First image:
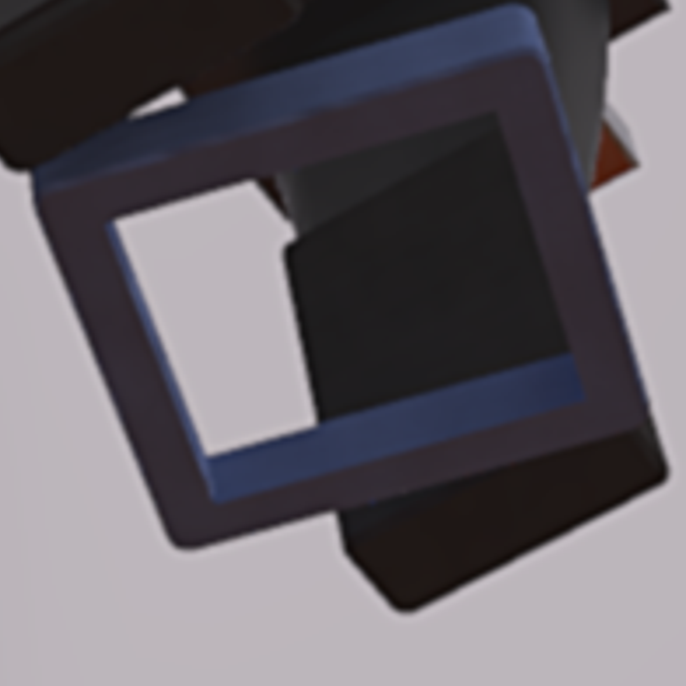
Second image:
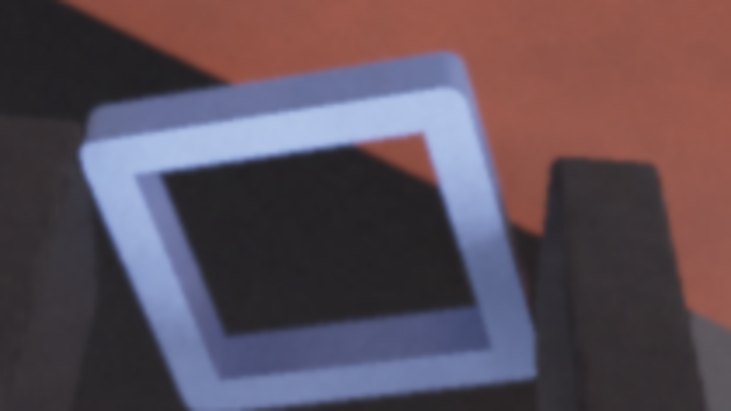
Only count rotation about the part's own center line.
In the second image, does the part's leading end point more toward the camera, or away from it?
away

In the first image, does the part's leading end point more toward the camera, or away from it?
toward

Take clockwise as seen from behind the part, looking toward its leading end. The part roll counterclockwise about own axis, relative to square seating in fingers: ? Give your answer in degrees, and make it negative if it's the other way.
16

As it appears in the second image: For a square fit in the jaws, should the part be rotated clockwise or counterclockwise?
clockwise

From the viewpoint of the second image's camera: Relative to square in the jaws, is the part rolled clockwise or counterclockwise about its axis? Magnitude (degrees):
counterclockwise, 16°
